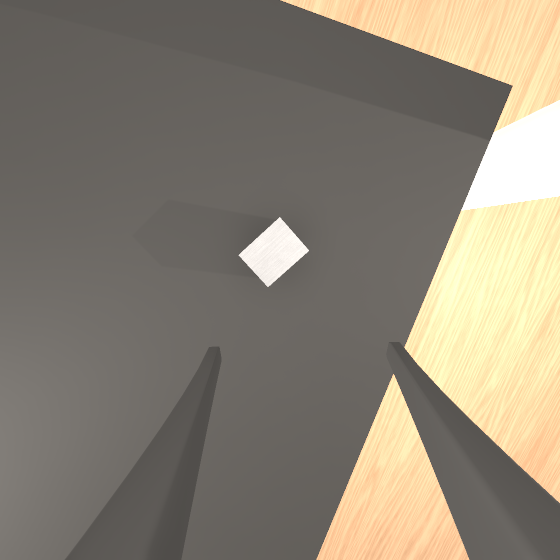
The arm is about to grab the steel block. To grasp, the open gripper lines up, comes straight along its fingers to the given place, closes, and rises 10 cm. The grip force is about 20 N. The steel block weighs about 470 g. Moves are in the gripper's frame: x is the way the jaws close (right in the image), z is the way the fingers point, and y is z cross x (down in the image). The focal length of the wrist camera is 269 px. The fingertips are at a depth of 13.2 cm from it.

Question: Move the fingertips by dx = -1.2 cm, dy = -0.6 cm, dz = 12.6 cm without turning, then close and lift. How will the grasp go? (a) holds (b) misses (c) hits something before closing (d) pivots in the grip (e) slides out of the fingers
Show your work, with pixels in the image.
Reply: Open fingertips: (232, 246) and (324, 243)
Their height above the table: 1.0 cm
Way in: clear.
The fingers overlap it by 3.5 cm from their tips.
Width at the pads: 5.4 cm
Once gripped, the pads press on it head-on.
Weight: about 470 g
Center of mass: (274, 251)
The pads can hold that.
Answer: a

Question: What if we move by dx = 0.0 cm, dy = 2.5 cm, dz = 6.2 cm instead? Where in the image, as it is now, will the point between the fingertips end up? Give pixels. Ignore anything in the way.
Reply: (296, 315)

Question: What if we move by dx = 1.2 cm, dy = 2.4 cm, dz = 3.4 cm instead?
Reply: (317, 339)

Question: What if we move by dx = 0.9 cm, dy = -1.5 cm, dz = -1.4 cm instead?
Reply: (328, 347)

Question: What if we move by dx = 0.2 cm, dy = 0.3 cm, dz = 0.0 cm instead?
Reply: (307, 355)

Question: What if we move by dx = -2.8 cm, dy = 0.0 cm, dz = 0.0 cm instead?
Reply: (246, 352)

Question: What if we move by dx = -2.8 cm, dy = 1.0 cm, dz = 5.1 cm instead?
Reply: (256, 308)

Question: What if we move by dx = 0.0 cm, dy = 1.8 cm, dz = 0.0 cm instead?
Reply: (303, 375)

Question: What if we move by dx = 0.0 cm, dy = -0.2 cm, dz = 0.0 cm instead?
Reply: (303, 347)
